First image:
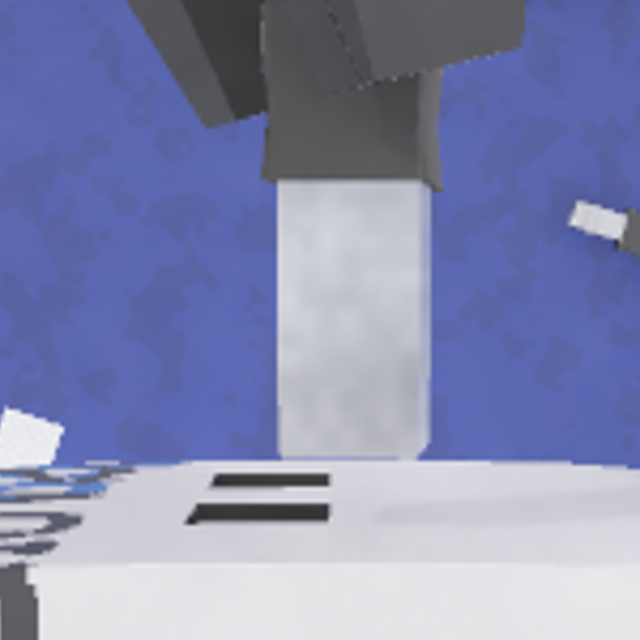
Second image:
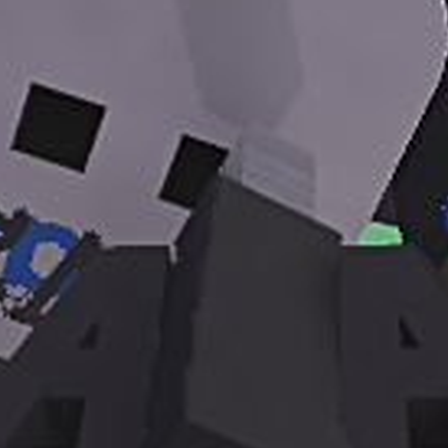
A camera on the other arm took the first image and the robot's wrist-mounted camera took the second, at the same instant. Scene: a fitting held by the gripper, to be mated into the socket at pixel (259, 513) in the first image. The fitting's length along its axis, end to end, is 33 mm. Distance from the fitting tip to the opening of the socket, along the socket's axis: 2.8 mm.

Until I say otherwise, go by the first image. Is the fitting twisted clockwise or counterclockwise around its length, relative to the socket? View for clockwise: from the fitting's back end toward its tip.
clockwise
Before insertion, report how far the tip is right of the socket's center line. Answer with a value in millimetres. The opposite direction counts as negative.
+4
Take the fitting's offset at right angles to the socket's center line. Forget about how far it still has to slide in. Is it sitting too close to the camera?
Yes
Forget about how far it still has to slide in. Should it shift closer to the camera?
No
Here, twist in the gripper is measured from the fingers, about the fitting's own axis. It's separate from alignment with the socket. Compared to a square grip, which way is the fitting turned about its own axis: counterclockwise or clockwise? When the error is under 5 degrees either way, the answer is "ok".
clockwise
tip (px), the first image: [356, 452]
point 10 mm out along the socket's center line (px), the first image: [257, 263]
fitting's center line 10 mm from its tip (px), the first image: [356, 189]
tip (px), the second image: [264, 165]
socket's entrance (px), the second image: [206, 179]
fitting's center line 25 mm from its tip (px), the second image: [246, 385]
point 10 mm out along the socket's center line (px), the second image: [195, 250]
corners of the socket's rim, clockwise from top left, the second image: [183, 134], [256, 160], [229, 223], [158, 198]
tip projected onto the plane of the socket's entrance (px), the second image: [265, 148]
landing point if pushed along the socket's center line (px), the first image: [356, 523]
